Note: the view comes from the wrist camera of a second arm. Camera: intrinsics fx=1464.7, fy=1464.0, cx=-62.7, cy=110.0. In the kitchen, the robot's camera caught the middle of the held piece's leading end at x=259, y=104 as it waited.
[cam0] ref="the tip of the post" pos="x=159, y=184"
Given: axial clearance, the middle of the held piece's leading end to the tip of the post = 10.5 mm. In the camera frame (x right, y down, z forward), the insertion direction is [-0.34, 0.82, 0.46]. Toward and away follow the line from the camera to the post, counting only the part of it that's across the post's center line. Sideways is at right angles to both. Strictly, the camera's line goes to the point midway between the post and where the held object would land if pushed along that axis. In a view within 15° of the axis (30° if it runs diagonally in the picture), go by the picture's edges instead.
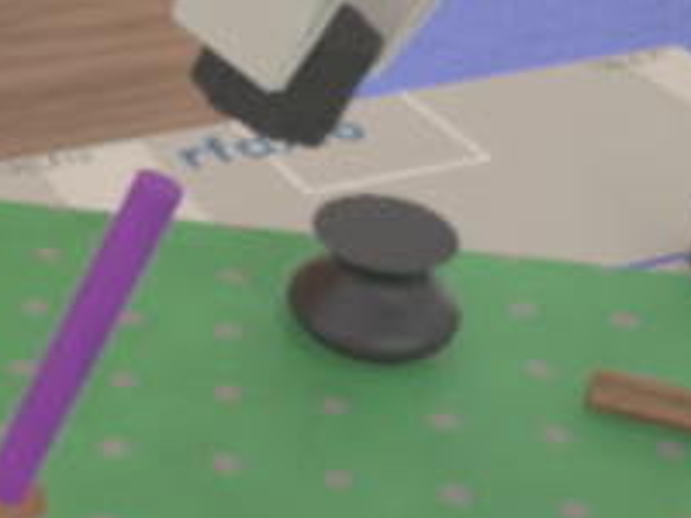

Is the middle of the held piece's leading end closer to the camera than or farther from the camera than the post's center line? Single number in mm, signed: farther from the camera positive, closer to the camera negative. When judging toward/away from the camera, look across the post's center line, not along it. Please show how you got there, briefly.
Leading end at x=259, y=104, post at x=159, y=184
Gap along the axis ≈ 10.5 mm
Pushed straight on, it lands at x=226, y=165
Its miss has a component of 47.0 px farther from the camera
Scale that way ≈ 3.19 px/mm
Offset = 47.0 / 3.19 = 14.7 mm
Answer: 14.7

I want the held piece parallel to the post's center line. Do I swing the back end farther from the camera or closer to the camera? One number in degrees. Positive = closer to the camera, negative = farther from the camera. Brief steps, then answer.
Leading end at x=259, y=104
10 mm back along its center line: x=293, y=42
If it were straight, that would be at x=292, y=42
The difference has a component of 0.2 px farther from the camera
At about 2.53 px/mm, that's 0.2 / 2.53 = 0.1 mm
Its back end leans asin(0.1 / 10) = 1° that way, so its leading end points closer to the camera
Answer: 1

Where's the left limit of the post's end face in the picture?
x=136, y=172

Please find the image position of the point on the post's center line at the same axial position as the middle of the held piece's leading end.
x=193, y=119
